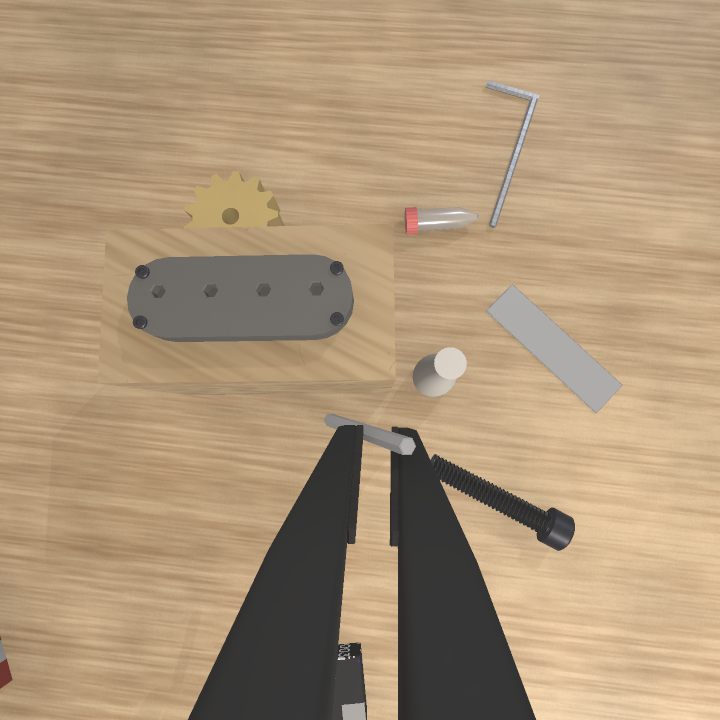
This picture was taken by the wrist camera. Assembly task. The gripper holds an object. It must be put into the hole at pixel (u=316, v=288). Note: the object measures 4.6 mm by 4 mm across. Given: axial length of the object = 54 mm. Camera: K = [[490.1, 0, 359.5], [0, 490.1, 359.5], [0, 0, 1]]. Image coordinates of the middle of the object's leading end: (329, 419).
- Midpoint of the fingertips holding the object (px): (377, 432)
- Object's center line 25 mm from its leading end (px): (359, 429)
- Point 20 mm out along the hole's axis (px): (308, 271)
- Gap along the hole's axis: 2 mm
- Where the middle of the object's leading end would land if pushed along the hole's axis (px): (330, 419)
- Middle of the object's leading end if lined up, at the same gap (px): (315, 286)
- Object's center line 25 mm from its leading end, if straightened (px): (321, 419)
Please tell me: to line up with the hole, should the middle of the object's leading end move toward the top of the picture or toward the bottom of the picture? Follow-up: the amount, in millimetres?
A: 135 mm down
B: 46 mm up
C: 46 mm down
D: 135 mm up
B
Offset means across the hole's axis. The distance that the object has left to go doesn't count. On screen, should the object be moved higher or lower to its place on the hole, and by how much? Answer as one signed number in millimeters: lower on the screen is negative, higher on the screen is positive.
+46 mm
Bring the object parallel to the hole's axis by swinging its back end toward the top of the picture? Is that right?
Yes
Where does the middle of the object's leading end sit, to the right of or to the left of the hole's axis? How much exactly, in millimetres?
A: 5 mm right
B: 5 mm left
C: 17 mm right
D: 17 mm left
A
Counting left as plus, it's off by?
-5 mm
